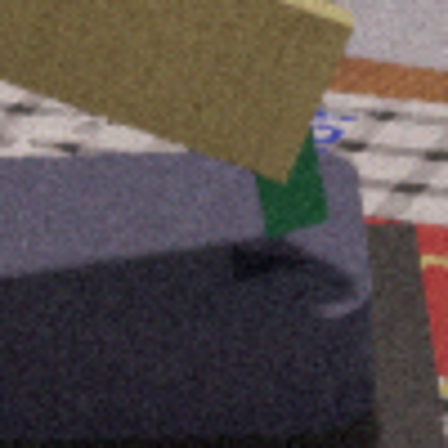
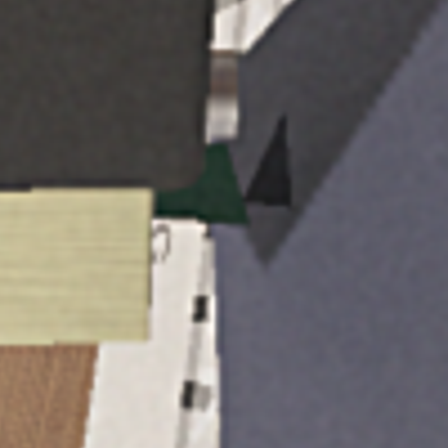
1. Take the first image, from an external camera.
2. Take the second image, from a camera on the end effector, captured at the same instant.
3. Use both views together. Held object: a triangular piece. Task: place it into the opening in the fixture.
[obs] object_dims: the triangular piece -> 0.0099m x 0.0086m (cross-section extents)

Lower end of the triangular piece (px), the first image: (287, 228)
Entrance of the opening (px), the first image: (260, 264)
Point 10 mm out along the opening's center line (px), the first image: (258, 193)
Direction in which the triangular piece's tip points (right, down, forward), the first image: [0.21, 0.97, 0.14]
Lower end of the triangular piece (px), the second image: (223, 197)
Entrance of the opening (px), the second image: (272, 172)
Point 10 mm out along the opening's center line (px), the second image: (188, 152)
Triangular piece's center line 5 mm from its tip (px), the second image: (186, 194)
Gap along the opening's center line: 4 mm
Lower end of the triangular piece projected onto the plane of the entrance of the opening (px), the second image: (256, 205)
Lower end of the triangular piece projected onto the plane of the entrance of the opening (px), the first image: (288, 257)

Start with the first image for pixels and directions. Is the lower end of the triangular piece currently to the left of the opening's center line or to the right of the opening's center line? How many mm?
Right, 4 mm

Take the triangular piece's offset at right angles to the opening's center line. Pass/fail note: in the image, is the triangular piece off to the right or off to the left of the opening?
Off to the right

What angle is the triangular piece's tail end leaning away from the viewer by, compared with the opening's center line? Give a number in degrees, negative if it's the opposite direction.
+13.3

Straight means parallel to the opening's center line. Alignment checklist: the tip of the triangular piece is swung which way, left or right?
right

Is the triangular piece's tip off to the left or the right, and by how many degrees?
The right, 9.8°

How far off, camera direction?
2 mm too far from the camera.

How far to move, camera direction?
2 mm toward the camera.
